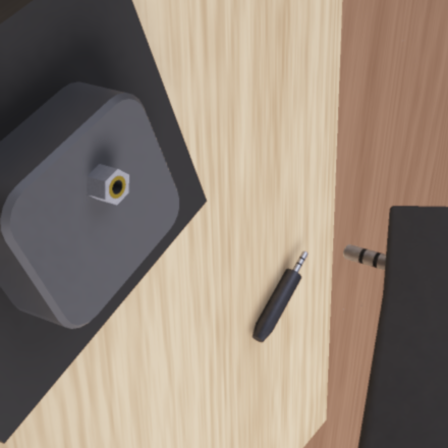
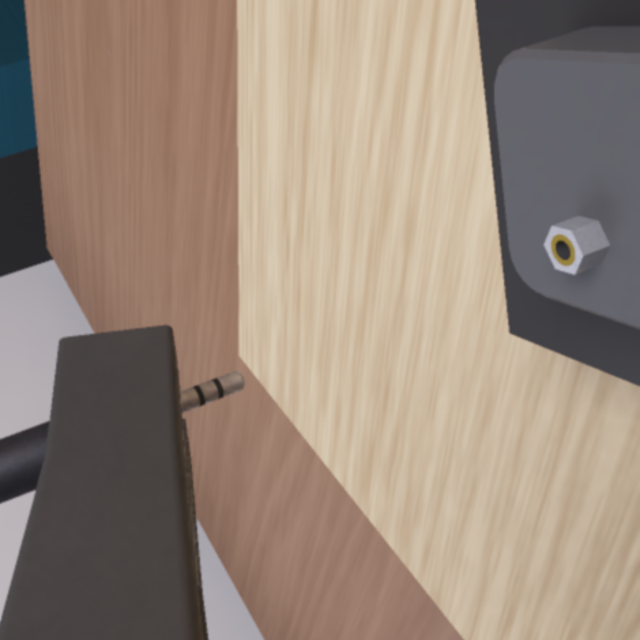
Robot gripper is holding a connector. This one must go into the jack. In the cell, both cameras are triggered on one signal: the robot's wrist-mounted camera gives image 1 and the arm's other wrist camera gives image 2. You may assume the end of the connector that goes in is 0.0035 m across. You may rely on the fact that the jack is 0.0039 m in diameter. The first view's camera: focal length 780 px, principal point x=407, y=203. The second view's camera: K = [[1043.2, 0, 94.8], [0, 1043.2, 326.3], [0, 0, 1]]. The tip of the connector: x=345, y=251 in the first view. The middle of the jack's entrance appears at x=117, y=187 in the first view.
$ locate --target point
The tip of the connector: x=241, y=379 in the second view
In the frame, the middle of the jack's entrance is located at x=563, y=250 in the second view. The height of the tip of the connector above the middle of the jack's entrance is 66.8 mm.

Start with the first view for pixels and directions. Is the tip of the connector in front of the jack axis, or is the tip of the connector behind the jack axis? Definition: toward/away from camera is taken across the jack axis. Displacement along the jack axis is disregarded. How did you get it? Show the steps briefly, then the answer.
The first view: tip at x=345, y=251, jack at x=117, y=187
The second view: tip at x=241, y=379, jack at x=563, y=250
Let g be the gap along the axis, d the offset away from the first view's camera, and s the offset downward in the first view
s ≈ -0.3 mm
In the first view it looks 50.8 mm out along the axis: 0.77 g + 0.64 d = 50.8
In the second view it looks 1.1 mm across the axis (down is positive): -0.99 d - 0.17 s = 1.1
Solving: g = 66.9 mm, d = -1.1 mm
Answer: in front
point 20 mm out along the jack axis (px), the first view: x=180, y=205
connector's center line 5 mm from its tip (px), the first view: x=365, y=256
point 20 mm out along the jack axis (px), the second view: x=471, y=284
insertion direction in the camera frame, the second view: [0.92, -0.33, 0.23]
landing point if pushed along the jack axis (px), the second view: x=565, y=256
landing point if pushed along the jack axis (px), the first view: x=114, y=185
